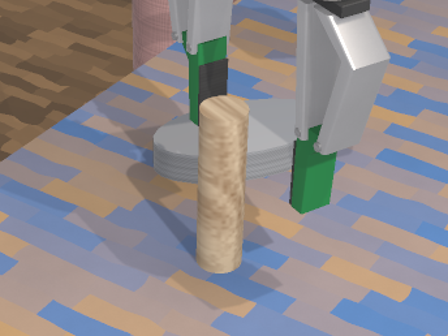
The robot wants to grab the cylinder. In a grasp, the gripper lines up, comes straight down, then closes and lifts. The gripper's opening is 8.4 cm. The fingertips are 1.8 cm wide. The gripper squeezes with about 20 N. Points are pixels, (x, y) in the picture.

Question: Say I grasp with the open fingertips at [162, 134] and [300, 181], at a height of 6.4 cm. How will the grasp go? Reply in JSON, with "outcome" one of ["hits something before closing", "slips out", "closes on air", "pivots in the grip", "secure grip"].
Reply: {"outcome": "secure grip"}
